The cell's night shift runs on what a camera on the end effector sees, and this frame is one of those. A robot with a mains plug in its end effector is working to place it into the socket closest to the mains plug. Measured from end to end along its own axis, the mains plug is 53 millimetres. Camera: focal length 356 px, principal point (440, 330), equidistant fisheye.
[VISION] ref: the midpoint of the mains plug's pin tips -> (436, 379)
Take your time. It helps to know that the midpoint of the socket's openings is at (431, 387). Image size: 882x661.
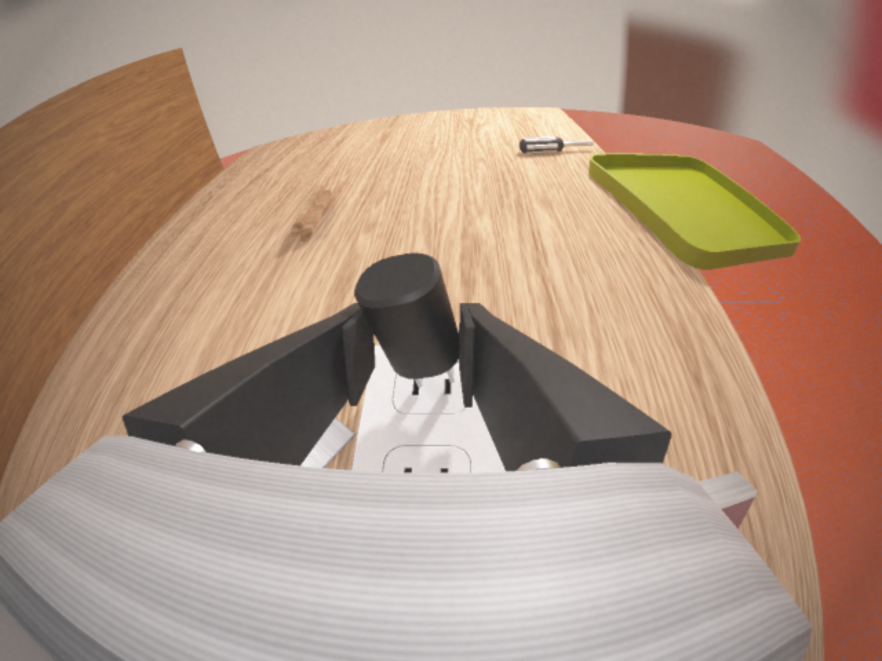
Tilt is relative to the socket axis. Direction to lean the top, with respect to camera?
Toward the camera.

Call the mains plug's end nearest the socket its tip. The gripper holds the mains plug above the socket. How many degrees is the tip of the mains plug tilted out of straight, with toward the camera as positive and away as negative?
+2.0°

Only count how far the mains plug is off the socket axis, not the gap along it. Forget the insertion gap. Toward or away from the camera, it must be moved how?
Toward the camera

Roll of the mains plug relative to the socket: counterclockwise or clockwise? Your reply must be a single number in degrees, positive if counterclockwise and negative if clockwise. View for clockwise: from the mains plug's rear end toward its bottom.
2.6

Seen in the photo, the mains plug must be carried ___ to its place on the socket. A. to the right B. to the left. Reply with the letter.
B

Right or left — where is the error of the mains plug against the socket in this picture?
Right

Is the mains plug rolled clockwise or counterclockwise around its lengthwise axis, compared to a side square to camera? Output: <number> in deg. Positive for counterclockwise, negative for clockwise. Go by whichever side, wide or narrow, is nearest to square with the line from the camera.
-18.6

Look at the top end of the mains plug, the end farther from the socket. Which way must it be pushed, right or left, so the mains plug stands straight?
Right
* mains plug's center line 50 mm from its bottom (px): (397, 281)
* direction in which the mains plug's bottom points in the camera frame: [0.22, 0.67, 0.71]
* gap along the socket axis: 3.1 mm
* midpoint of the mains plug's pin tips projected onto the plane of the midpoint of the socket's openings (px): (437, 383)
